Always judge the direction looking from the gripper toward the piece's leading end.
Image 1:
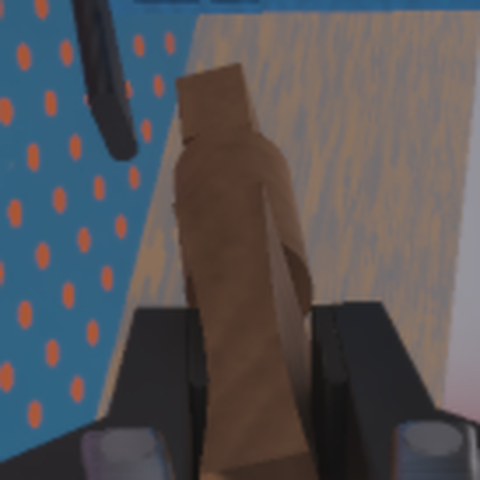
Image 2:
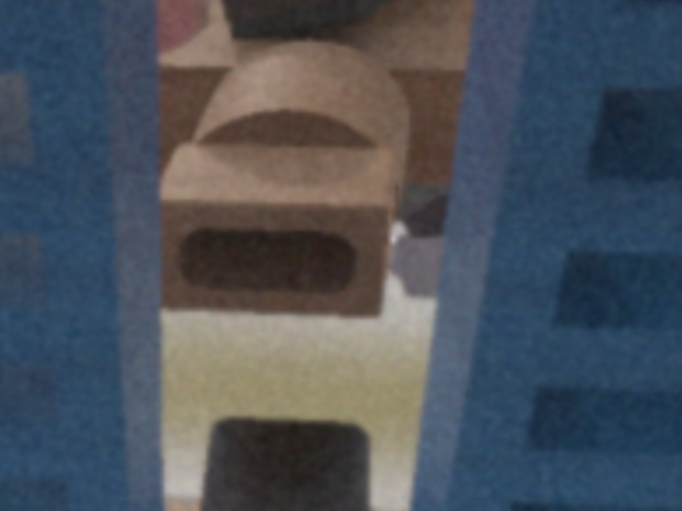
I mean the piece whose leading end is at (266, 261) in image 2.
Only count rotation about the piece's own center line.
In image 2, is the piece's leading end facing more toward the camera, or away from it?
toward
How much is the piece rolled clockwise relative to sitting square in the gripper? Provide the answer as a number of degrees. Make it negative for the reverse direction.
-13
